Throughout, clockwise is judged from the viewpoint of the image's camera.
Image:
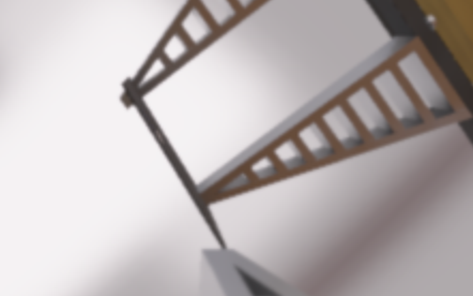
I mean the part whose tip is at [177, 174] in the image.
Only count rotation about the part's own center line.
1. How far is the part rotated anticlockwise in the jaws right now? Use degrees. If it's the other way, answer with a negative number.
-5.4

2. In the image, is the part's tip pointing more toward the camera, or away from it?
toward
